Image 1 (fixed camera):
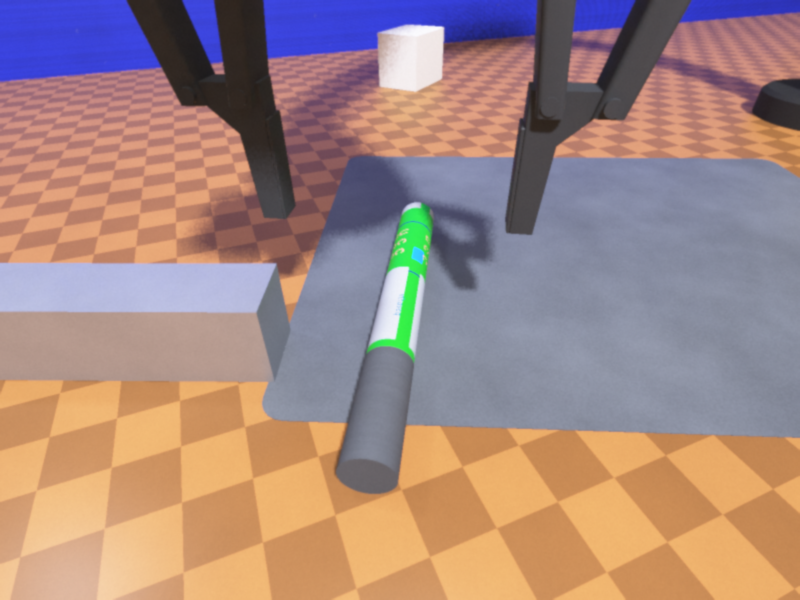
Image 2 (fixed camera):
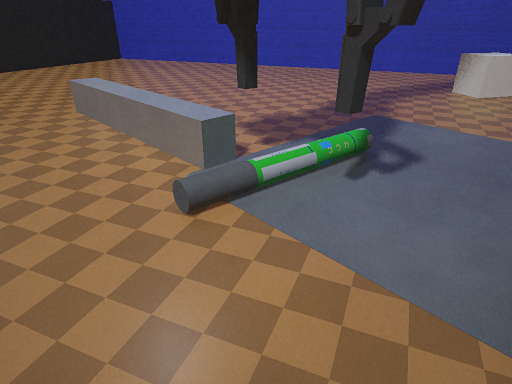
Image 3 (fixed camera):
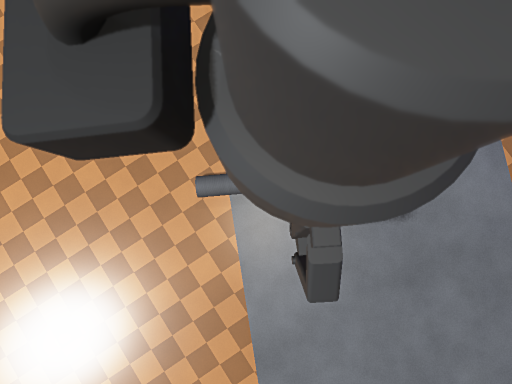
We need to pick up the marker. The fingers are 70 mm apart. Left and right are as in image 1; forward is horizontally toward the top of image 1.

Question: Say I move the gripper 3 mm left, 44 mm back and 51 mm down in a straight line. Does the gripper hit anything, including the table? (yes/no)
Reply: yes
